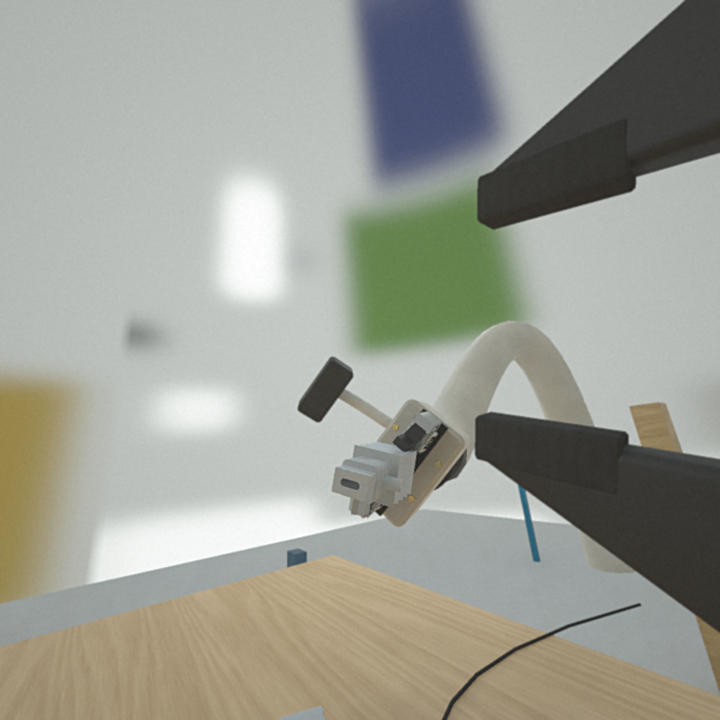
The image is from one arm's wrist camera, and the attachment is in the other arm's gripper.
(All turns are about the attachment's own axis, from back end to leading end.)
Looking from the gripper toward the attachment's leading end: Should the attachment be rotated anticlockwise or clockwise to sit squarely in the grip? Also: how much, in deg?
28.6° anticlockwise
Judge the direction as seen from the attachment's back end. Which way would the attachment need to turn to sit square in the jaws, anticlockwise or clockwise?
anticlockwise
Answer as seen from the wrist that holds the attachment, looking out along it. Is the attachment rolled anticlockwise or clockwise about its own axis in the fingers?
clockwise
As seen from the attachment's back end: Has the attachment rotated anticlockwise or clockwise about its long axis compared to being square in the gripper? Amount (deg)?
28.6° clockwise
